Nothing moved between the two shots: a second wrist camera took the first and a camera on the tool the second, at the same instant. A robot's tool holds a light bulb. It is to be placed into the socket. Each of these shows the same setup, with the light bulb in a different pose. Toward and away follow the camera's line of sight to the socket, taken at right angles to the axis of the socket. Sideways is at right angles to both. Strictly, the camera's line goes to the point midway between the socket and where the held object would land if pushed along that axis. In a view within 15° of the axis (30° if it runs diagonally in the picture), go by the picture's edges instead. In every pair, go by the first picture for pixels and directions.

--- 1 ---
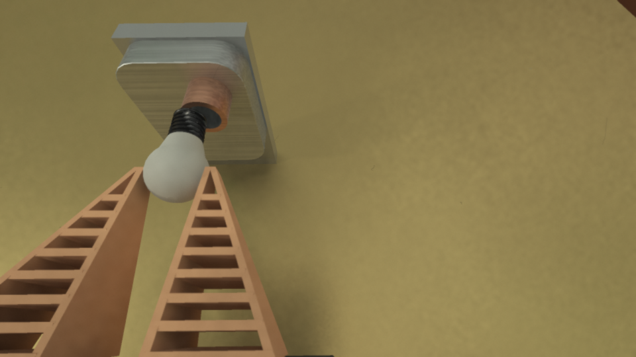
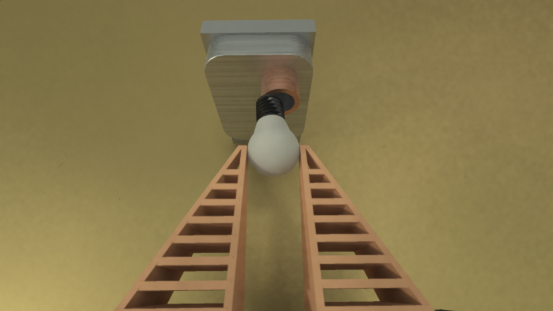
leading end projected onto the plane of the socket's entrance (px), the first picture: (191, 117)

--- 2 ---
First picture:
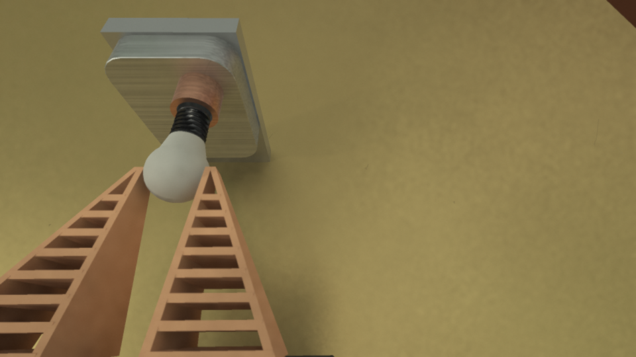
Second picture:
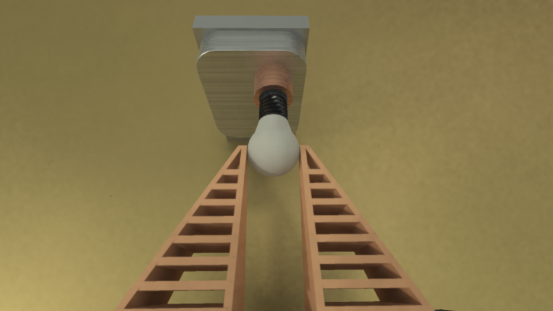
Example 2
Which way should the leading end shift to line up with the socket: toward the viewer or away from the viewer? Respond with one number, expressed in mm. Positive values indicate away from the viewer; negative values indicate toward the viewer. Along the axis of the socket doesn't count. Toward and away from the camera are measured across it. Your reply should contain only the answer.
0
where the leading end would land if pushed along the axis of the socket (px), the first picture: (194, 114)

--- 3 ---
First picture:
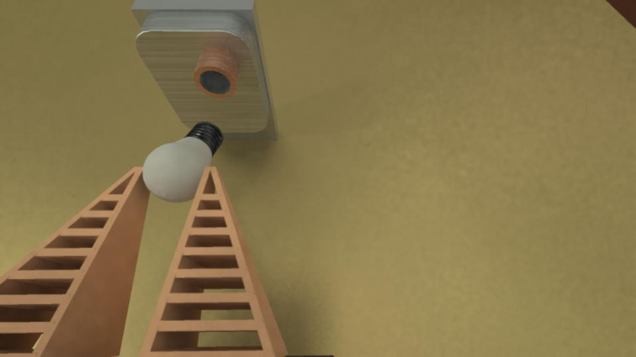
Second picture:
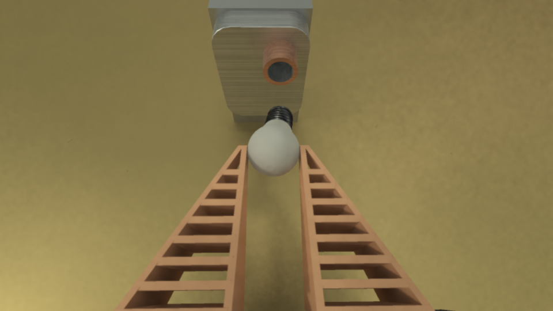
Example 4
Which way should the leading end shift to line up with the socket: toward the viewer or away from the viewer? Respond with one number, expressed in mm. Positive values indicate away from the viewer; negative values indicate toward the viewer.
-6
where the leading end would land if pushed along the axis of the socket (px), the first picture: (218, 93)

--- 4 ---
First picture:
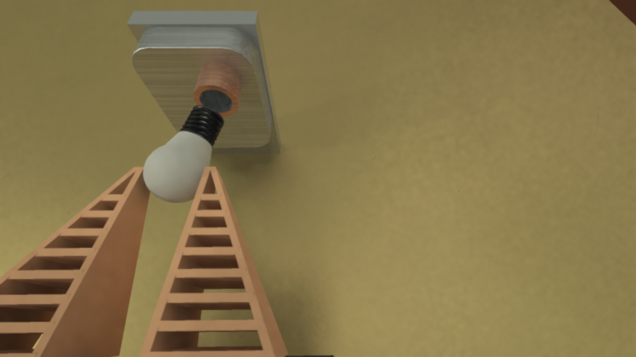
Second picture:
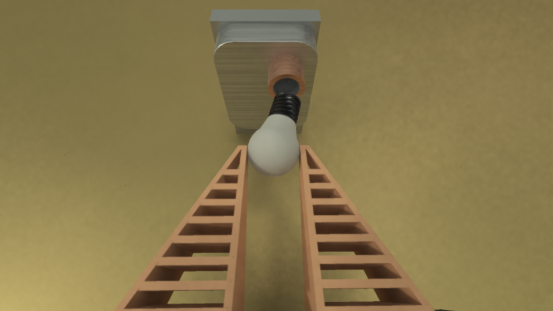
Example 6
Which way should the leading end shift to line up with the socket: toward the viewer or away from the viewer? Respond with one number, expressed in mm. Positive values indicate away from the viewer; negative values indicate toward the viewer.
3
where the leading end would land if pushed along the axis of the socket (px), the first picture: (214, 96)

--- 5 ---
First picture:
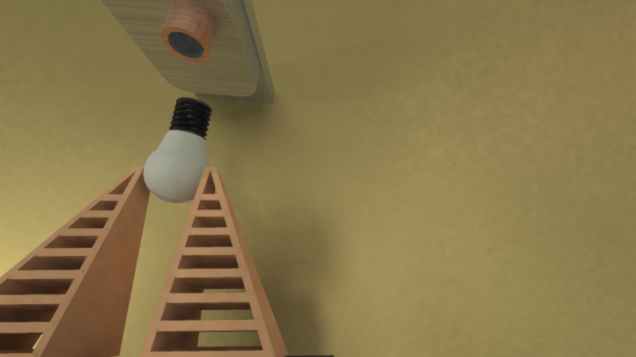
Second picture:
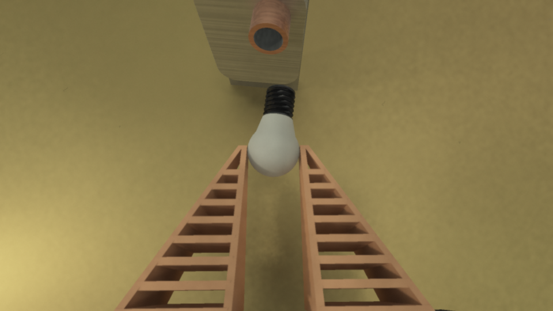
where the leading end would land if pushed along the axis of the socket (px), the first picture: (210, 53)
